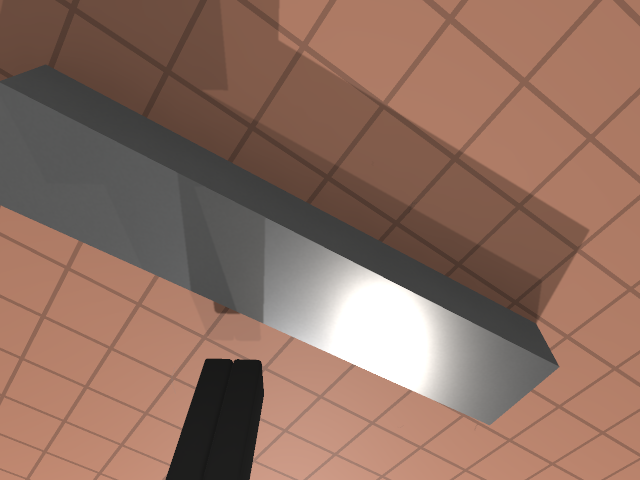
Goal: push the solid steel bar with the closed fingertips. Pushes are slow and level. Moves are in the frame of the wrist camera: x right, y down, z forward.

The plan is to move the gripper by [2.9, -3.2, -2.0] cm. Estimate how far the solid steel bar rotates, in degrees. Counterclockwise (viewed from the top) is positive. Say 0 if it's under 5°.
23

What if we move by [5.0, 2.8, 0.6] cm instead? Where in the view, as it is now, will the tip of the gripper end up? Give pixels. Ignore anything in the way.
[405, 466]

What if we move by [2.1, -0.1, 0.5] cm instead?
[309, 370]
